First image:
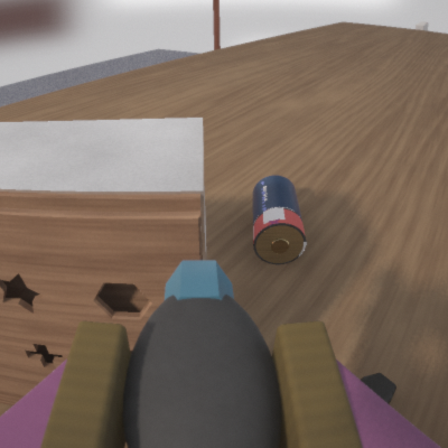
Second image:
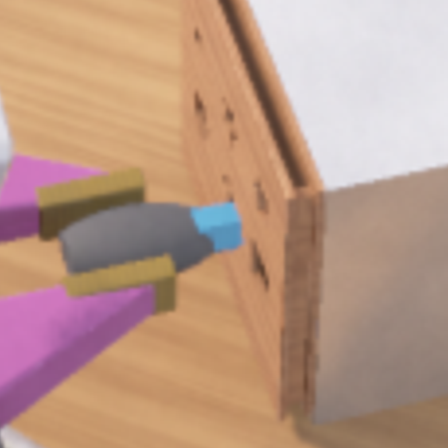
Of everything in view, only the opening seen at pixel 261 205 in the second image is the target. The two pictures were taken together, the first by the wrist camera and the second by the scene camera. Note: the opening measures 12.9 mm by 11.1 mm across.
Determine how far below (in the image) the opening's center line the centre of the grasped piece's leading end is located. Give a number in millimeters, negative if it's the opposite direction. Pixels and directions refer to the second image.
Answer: 3
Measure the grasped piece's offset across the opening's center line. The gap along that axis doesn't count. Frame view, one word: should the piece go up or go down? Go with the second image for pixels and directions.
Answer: up
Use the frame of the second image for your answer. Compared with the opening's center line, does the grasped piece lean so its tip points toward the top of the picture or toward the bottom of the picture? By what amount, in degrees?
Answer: 2 deg down
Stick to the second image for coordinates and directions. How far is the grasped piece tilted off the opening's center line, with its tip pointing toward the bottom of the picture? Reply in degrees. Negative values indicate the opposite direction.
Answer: 2
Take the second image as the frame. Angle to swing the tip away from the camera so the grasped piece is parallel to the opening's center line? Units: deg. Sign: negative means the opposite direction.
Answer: -4
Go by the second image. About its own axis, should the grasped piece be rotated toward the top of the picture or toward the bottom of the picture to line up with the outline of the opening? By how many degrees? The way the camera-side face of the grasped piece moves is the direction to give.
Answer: 2 deg up
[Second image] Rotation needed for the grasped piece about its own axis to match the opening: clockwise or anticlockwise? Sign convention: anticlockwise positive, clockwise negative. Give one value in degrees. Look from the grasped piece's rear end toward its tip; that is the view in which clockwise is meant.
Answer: 2
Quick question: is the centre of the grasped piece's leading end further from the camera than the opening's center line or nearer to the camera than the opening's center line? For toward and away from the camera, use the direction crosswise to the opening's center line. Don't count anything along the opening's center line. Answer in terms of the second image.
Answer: nearer
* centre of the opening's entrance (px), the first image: x=122, y=302
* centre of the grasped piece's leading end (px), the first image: x=198, y=282
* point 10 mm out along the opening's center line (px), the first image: x=115, y=334
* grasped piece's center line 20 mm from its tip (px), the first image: x=201, y=367
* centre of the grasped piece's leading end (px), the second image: x=235, y=225
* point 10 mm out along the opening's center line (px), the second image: x=221, y=214
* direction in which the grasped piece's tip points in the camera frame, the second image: [0.95, -0.15, 0.27]
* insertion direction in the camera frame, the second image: [0.96, -0.19, 0.20]
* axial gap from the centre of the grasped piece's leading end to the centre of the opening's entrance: 12 mm
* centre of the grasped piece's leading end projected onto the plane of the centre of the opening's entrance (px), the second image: x=286, y=214
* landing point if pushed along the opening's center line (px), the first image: x=199, y=242
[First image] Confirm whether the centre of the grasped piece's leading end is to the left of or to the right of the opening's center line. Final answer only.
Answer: right
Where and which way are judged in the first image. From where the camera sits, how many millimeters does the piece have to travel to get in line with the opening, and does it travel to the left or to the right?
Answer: 15 mm, to the left
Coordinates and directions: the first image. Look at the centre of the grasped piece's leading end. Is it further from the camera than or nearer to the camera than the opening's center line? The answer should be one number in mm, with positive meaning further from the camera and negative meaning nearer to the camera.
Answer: -21
